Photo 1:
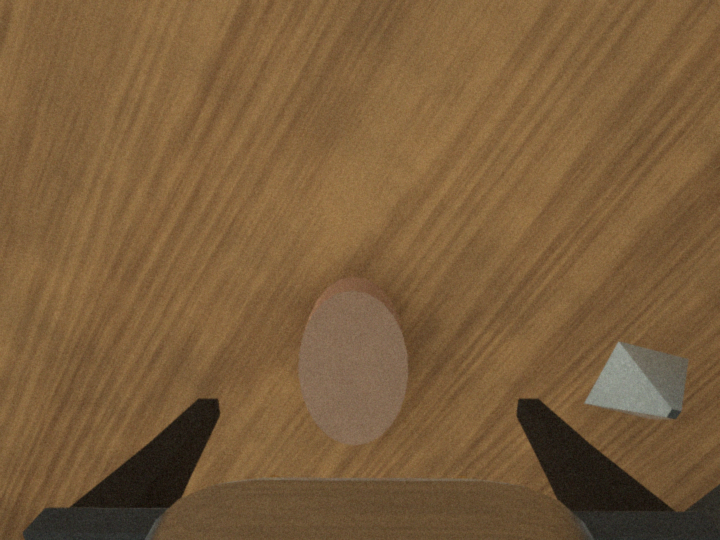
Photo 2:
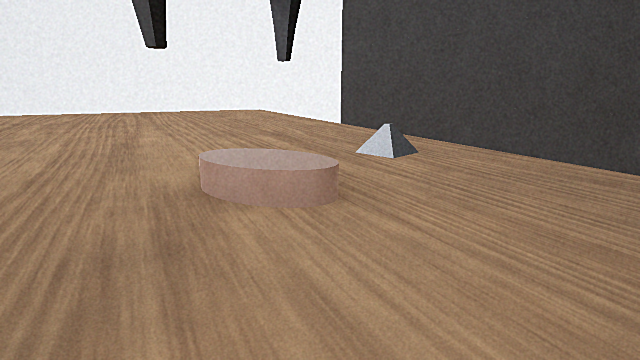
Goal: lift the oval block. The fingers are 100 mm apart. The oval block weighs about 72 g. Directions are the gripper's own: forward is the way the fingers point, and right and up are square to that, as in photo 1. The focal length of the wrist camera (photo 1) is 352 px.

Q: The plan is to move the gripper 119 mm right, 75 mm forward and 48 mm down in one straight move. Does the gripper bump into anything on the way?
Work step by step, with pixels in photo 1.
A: Path of the gripper's tip: (367, 406) to (573, 386)
Height above the table: 78 mm to 3 mm
After 117 mm, a finger hits the steel pyramid at (653, 396).
Answer: Yes

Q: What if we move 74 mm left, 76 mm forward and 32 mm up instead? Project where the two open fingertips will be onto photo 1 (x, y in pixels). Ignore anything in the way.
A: (127, 255) and (320, 254)

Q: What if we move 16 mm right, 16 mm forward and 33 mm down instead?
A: (284, 446) and (531, 447)

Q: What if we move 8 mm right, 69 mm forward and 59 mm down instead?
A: (294, 410) and (469, 410)

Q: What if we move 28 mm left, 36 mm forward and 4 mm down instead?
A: (190, 357) and (417, 357)

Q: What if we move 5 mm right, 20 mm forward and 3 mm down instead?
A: (252, 378) and (507, 378)

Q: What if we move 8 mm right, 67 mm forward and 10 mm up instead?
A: (284, 301) and (481, 300)

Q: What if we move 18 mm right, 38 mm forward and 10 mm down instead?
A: (295, 368) and (520, 368)

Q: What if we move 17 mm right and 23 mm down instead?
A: (275, 460) and (557, 461)
